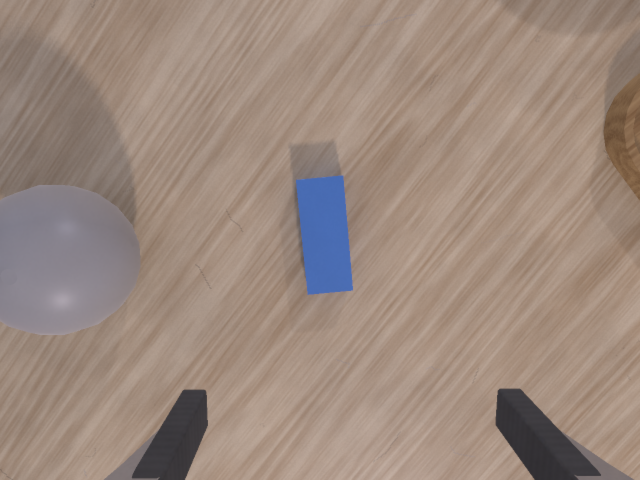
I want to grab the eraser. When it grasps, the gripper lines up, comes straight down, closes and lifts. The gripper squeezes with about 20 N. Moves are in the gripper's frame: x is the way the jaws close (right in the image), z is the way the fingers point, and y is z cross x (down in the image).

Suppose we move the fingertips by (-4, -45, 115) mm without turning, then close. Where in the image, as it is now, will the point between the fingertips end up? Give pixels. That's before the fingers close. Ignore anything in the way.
(326, 205)

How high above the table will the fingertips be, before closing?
7 mm

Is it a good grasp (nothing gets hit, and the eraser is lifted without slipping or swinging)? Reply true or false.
true

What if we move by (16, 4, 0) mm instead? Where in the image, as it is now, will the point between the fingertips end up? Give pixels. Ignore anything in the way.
(411, 419)

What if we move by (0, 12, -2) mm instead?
(352, 452)

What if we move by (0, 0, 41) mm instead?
(342, 346)

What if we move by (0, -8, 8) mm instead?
(350, 366)
